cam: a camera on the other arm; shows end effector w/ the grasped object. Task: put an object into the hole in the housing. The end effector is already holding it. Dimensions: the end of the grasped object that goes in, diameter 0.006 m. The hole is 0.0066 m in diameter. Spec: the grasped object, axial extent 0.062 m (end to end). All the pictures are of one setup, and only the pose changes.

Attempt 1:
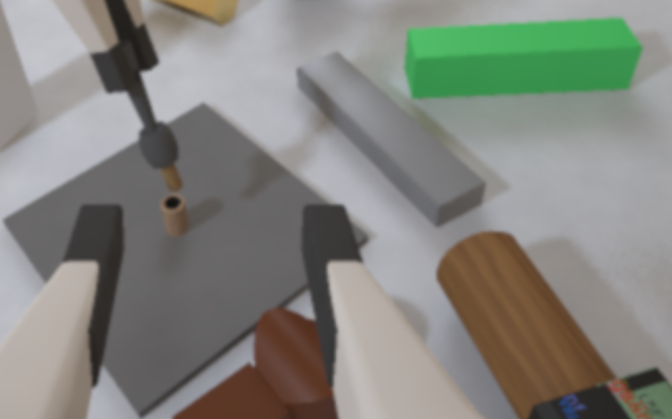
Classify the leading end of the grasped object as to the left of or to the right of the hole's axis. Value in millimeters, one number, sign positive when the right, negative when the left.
+3
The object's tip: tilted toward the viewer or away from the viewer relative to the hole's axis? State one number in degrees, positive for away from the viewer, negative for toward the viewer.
-20
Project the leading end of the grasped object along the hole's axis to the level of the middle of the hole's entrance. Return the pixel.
[180, 209]
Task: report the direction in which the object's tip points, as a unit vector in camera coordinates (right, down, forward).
[0.32, 0.88, 0.35]

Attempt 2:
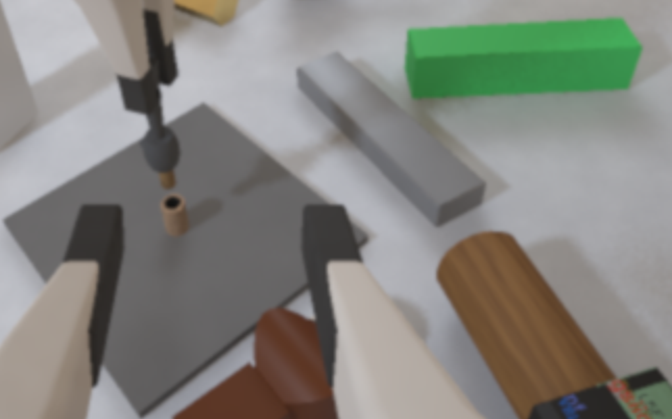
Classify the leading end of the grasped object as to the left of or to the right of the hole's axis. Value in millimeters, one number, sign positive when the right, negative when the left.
0
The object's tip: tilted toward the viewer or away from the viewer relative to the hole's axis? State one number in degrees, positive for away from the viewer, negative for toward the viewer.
0
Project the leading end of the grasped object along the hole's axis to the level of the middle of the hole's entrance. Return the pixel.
[172, 202]
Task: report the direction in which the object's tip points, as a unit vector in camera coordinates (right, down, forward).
[0.10, 0.77, 0.63]

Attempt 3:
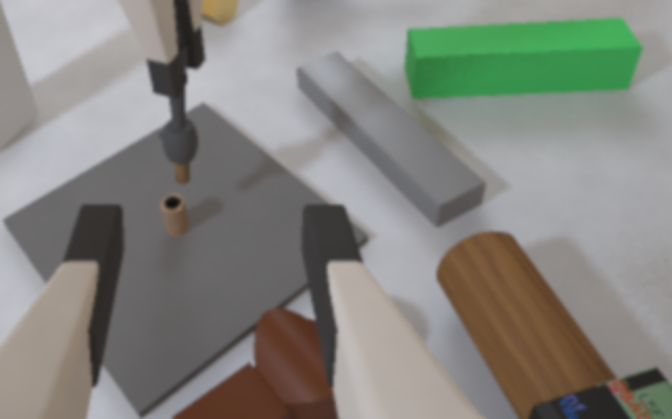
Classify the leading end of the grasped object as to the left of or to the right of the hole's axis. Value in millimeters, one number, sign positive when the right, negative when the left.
+6
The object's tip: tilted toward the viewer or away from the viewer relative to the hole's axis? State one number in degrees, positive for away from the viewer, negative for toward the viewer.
-7
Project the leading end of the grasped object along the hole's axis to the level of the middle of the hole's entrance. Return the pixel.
[185, 193]
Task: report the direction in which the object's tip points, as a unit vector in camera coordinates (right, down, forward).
[0.03, 0.85, 0.52]

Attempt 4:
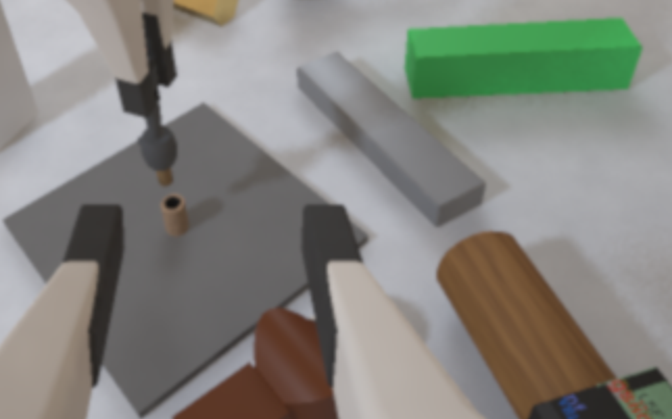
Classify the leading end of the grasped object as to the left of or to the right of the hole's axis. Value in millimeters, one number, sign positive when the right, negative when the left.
-1
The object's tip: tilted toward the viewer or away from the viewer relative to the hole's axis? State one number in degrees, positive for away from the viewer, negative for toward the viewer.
+3
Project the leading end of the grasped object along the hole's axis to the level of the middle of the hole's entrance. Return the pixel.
[169, 200]
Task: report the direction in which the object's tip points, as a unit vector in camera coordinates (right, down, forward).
[0.09, 0.74, 0.67]

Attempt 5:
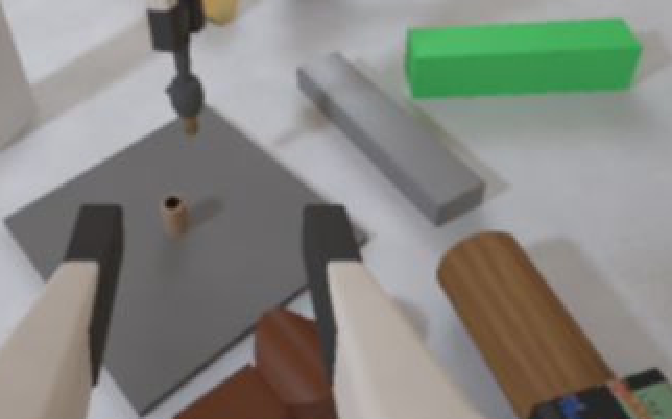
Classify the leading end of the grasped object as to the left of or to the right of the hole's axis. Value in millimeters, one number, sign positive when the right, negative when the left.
+13
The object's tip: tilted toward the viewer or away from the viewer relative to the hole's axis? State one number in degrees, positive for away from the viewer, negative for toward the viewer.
0
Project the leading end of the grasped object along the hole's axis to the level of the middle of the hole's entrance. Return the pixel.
[196, 159]
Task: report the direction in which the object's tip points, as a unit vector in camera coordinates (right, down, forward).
[0.07, 0.77, 0.63]
